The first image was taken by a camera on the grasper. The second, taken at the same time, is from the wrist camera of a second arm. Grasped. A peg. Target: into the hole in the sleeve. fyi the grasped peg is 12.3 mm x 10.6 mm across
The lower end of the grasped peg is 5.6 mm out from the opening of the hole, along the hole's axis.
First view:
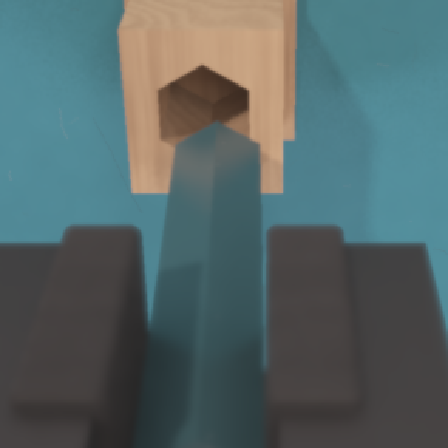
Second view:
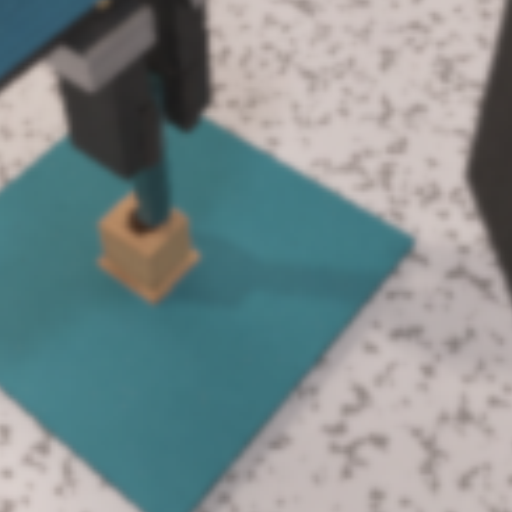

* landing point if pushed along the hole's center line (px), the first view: (220,147)
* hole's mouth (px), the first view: (204,115)
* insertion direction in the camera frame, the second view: [0.09, 0.69, 0.71]

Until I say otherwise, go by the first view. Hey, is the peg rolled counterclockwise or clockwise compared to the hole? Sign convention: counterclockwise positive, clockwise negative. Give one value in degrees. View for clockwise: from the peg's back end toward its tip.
0.0

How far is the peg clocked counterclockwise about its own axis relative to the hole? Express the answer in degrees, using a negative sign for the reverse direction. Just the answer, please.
0.0
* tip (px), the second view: (155,213)
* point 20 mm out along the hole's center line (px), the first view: (195,185)

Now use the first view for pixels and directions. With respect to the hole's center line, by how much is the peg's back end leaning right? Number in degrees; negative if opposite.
0.9

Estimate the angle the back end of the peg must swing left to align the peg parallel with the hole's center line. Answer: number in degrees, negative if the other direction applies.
0.9
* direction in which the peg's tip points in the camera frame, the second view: [0.07, 0.70, 0.71]
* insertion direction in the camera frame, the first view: [0.00, -0.58, 0.81]
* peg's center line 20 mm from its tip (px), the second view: (151,174)
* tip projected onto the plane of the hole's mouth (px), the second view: (156,223)
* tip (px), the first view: (218,166)
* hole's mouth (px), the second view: (143,220)
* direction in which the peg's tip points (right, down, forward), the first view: [-0.02, -0.58, 0.81]
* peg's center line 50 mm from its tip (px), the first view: (204,415)

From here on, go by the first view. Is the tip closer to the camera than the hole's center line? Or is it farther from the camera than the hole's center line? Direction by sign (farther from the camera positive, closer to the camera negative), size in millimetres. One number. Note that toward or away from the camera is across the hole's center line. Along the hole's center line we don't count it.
4.2

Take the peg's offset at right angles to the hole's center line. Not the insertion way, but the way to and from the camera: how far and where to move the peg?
4.2 mm closer to the camera

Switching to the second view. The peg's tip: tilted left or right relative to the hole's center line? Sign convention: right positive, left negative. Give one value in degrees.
-0.8

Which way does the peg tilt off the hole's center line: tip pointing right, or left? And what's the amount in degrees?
left, 0.8°
